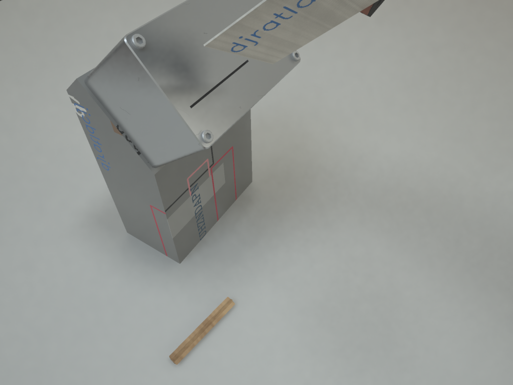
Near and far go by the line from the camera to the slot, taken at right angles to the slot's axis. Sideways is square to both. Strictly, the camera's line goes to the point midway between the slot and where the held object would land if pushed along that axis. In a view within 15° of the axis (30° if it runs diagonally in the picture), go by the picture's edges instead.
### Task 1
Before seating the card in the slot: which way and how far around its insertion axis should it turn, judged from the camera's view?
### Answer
counterclockwise 31°
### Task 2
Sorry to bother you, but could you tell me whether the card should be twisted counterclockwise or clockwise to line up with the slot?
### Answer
Counterclockwise
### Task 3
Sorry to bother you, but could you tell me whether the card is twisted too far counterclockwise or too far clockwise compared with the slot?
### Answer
Clockwise
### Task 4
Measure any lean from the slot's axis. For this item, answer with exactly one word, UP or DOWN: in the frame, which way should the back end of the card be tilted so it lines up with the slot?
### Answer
DOWN
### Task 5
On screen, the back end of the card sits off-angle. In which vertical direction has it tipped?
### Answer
Up
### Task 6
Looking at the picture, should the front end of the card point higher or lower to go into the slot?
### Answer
higher
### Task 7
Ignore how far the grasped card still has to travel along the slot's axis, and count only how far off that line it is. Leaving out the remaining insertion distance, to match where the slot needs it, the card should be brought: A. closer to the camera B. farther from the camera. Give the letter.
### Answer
B
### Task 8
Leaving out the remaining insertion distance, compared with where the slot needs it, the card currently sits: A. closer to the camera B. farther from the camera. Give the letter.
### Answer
A
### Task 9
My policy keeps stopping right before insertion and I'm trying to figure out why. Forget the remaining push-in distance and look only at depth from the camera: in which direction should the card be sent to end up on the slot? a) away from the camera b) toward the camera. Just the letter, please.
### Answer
a
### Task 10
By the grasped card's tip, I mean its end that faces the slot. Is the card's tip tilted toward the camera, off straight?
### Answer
Yes.
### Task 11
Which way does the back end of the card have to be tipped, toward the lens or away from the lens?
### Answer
Toward the lens
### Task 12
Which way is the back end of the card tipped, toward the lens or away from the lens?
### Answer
Away from the lens
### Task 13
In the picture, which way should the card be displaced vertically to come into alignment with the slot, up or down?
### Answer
Down
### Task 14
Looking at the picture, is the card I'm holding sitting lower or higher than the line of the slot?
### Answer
higher
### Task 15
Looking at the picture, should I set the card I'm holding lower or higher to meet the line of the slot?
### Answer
lower
